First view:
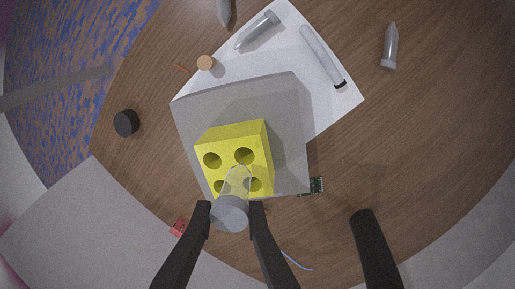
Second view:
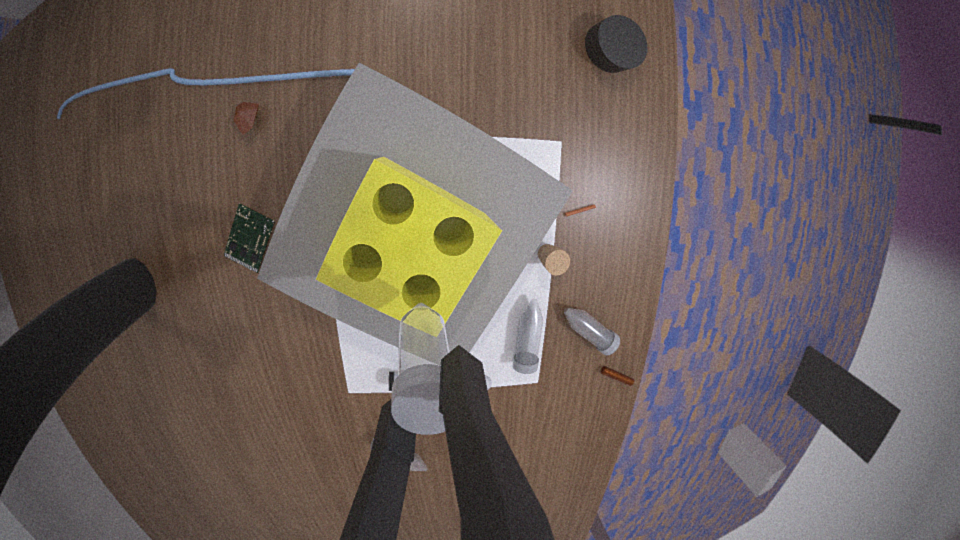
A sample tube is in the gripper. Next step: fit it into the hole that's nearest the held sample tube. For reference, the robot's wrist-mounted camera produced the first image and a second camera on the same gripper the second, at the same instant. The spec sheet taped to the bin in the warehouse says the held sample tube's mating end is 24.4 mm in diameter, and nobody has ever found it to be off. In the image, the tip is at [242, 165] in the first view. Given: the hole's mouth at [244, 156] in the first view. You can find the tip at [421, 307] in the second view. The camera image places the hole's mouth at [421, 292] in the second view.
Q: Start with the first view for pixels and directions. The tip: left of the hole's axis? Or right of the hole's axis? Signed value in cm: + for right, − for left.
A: 0.08
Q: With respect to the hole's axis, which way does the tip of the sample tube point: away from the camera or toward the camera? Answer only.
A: away
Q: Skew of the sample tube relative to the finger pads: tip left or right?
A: right
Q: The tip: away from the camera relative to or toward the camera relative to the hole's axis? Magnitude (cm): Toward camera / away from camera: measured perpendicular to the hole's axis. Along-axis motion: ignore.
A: toward, 0.05 cm
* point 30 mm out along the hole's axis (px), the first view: [239, 170]
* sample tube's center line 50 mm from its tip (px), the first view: [235, 192]
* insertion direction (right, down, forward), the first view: [0.10, -0.43, 0.90]
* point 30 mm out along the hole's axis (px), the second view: [422, 313]
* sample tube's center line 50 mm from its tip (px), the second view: [424, 359]
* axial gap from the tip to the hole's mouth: 2.06 cm
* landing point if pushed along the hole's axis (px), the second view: [420, 293]
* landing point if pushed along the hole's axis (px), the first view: [245, 156]
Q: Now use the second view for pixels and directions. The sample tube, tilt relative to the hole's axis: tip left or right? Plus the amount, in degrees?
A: left, 0.5°
